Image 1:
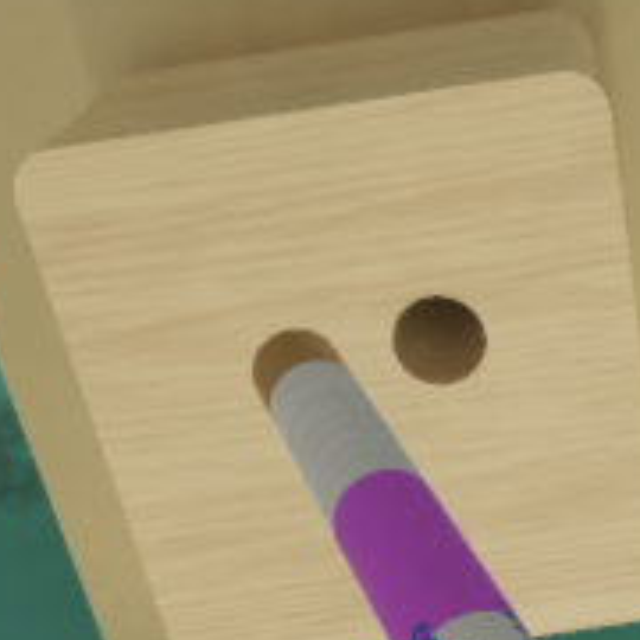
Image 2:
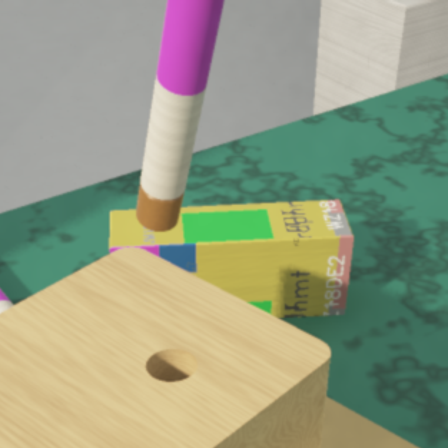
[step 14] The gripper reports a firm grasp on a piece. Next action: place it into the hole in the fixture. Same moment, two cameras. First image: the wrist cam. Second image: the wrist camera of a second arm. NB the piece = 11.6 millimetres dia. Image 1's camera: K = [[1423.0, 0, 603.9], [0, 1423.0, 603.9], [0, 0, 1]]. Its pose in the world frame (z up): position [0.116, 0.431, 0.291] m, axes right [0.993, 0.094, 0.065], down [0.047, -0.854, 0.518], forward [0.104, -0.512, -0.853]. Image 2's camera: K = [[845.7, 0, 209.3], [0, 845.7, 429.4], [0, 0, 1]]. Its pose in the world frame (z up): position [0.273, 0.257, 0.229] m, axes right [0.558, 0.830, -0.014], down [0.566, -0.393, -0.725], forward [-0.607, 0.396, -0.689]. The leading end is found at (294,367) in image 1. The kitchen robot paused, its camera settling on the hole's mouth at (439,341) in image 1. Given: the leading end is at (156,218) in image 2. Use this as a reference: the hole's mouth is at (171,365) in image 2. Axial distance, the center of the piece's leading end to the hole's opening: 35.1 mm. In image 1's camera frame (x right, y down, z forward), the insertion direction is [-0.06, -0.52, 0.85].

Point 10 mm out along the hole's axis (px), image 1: (437,365)
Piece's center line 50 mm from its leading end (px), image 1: (400,542)
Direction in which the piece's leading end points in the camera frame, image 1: [-0.39, -0.49, 0.78]
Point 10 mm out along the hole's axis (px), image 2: (170,336)
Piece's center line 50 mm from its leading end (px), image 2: (185,56)
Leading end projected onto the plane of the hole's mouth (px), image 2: (163,323)
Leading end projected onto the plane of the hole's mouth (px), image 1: (322,281)

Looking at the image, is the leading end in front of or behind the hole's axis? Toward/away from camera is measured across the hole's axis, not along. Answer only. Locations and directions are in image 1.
In front

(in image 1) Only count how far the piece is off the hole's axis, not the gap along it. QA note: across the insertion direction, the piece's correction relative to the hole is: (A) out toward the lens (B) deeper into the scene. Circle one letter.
B

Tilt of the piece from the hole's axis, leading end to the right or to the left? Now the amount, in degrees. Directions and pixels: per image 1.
Left, 19°

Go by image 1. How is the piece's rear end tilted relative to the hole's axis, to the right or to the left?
Right

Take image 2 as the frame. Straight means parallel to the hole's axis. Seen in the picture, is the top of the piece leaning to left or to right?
right

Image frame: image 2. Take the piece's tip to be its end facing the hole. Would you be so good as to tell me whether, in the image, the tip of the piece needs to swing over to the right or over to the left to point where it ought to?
It needs to swing 10° over to the right.
